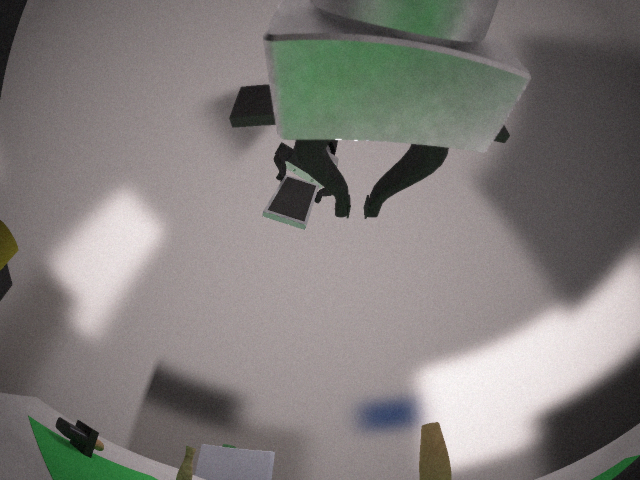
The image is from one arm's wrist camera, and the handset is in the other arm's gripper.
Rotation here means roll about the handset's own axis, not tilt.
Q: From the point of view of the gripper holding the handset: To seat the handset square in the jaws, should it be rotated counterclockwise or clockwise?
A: counterclockwise
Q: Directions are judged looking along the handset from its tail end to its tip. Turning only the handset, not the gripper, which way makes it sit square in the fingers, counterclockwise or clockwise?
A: counterclockwise
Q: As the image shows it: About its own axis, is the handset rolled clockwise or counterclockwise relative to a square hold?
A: counterclockwise
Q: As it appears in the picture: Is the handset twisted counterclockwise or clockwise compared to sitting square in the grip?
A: counterclockwise
